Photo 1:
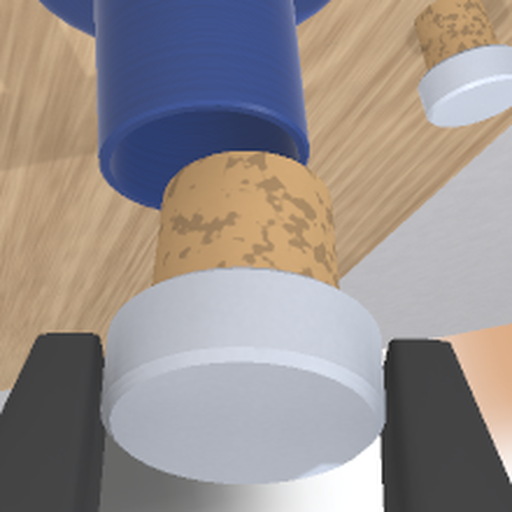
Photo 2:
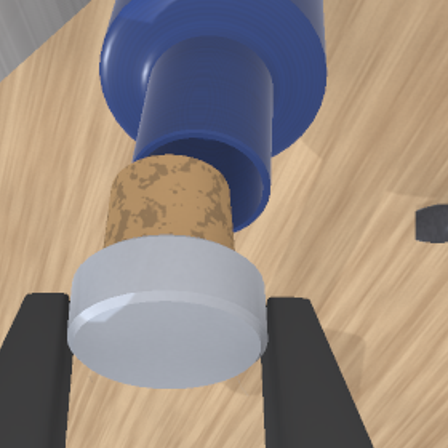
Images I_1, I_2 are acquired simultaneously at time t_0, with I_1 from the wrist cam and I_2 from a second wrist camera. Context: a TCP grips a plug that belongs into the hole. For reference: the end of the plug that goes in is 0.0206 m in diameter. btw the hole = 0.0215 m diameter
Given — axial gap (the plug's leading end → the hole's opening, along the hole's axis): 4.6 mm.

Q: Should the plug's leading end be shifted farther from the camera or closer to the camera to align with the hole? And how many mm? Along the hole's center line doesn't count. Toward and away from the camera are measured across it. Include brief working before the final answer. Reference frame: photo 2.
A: Photo 2: leading end at (170, 194), hole at (199, 189)
Photo 1: leading end at (247, 207), hole at (205, 164)
Let g be the gap along the axis, d the offset away from photo 2's camera, and s the offset to the right in photo 2
s ≈ -4.7 mm
In photo 2 it looks 1.5 mm out along the axis: 0.66 g + 0.75 d + 0.02 s = 1.5
In photo 1 it looks 5.2 mm out along the axis: 0.85 g - 0.52 d - 0.04 s = 5.2
Solving: g = 4.7 mm, d = -2.0 mm
Answer: 2.0 mm farther
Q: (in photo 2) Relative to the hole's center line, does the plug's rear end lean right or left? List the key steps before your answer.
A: Leading end at (170, 194)
20 mm back along its center line: (168, 299)
If it were straight, that would be at (156, 285)
The difference has a component of 13.5 px right
At about 6.77 px/mm, that's 13.5 / 6.77 = 2.0 mm
Its rear end leans asin(2.0 / 20) = 6° that way, so its leading end points left
Answer: right
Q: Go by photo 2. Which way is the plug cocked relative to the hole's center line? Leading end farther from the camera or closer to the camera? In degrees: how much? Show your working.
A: If it were straight, the plug would be seen about 42° from end-on
It's seen about 51° from end-on
Its rear end leans 51 - 42 = 9° farther from the camera, so its leading end points closer to the camera
Answer: 9° closer
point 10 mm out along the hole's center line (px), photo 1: (210, 241)
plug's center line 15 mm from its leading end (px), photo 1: (245, 317)
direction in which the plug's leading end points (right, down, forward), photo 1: [0.01, -0.85, 0.53]
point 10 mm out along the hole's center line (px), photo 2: (194, 230)
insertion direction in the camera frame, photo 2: [0.09, -0.74, 0.66]
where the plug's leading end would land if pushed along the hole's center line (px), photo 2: (173, 176)
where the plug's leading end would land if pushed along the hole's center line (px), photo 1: (244, 172)
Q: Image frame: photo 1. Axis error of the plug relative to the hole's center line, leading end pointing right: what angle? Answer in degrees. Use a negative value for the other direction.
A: 5
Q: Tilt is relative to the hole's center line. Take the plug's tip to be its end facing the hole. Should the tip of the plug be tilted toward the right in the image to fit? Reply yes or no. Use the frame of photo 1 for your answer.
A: no
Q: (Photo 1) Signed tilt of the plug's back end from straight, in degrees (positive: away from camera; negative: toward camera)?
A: -9°
